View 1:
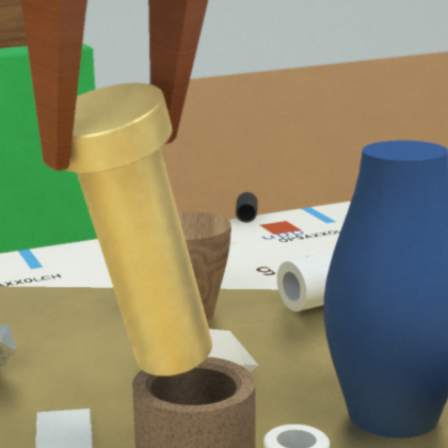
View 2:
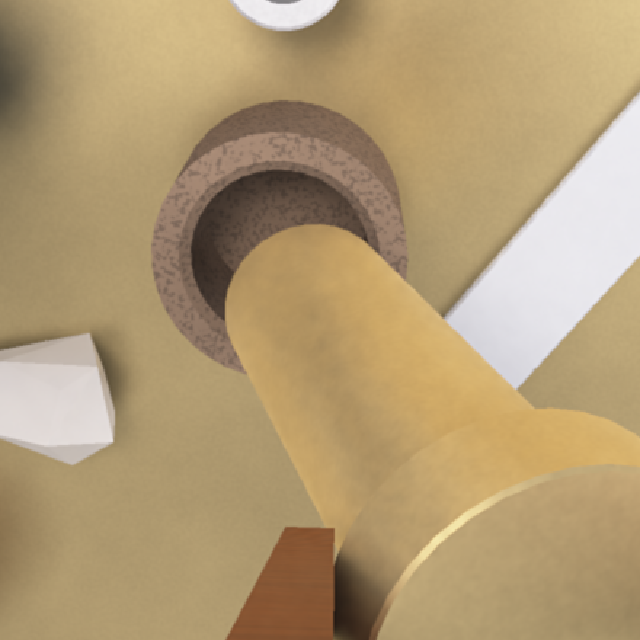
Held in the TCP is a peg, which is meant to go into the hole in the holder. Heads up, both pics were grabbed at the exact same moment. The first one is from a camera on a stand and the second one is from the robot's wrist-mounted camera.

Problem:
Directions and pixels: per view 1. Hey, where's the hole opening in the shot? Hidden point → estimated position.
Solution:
[193, 382]
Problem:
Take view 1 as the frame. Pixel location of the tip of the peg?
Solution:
[175, 354]
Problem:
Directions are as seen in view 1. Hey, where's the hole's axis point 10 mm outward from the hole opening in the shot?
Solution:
[192, 359]
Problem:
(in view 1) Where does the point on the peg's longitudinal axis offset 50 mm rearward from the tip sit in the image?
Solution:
[143, 246]
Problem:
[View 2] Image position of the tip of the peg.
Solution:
[307, 304]
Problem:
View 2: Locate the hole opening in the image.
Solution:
[279, 261]
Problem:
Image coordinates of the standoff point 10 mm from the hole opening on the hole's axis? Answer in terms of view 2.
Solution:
[276, 277]
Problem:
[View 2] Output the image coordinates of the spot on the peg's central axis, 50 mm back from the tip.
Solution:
[392, 420]
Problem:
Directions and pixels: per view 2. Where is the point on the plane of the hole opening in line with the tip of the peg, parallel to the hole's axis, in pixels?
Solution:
[309, 281]
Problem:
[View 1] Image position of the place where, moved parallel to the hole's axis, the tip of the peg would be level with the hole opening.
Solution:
[176, 383]
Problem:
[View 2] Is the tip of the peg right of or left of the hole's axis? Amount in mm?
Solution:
Right, 6.1 mm
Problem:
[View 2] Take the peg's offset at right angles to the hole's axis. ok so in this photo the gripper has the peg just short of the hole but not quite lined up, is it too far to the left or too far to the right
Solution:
too far to the right
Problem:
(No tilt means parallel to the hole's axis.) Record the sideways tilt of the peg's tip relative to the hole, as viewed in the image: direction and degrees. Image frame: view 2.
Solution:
Left, 16°
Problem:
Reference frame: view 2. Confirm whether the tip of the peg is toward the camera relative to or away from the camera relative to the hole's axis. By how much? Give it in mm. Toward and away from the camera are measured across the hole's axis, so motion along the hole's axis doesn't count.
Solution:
Away, 3.2 mm
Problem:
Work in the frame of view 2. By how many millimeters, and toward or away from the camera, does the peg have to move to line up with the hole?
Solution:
3.2 mm toward the camera.
